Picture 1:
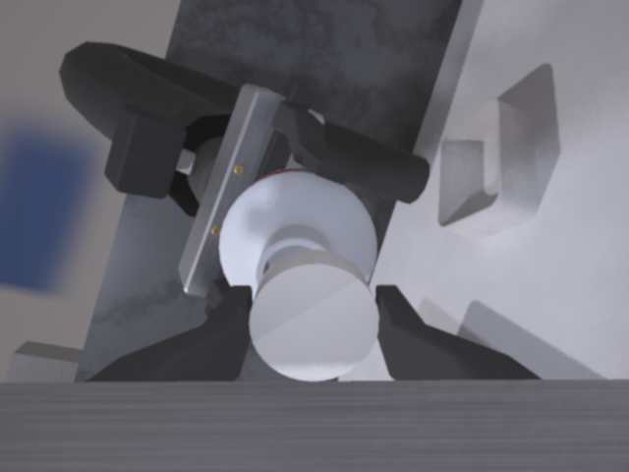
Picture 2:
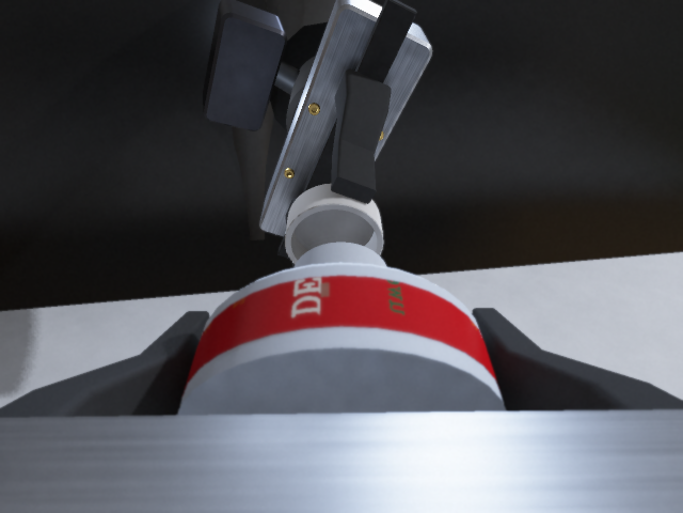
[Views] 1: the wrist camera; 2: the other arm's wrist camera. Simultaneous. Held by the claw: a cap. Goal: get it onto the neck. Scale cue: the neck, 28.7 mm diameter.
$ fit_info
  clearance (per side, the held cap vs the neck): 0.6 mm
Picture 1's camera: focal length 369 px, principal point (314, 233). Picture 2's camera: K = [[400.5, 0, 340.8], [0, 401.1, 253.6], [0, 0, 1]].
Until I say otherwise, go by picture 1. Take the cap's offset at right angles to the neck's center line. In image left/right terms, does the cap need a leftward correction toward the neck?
Yes
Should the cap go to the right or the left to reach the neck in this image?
The left
